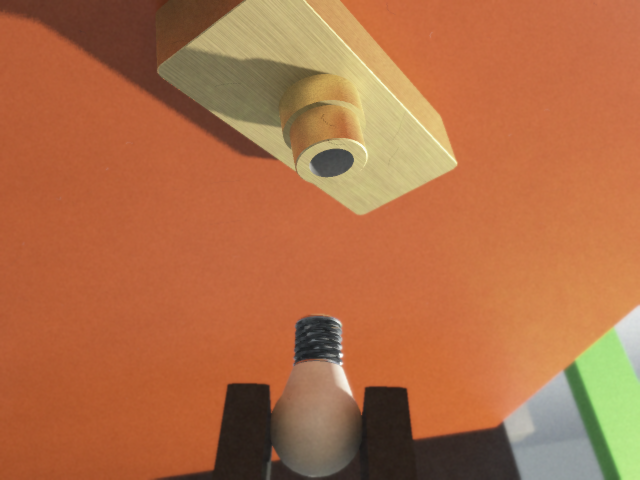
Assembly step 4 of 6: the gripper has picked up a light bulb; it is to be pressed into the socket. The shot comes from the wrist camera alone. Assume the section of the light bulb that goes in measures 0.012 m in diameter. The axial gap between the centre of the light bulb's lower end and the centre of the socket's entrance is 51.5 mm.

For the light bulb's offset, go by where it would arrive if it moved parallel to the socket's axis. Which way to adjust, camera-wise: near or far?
Far.
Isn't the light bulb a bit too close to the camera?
Yes
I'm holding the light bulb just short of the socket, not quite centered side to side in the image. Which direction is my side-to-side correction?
Rightward.
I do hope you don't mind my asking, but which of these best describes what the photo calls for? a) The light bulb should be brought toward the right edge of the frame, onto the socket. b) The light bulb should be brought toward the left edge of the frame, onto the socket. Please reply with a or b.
a
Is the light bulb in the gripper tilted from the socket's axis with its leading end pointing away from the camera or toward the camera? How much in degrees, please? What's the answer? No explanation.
Away, 1.9°
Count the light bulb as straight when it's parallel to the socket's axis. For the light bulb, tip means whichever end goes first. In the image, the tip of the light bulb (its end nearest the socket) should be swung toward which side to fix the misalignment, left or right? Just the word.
left
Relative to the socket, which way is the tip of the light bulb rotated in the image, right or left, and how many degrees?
Right, 10.1 degrees
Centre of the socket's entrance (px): (331,163)
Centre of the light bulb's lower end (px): (318,323)
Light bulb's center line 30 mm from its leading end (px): (315,448)
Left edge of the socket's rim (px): (309,167)
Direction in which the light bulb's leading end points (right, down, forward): [0.02, -0.85, 0.52]
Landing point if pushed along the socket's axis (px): (290,161)
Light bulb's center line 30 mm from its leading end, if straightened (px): (339,446)
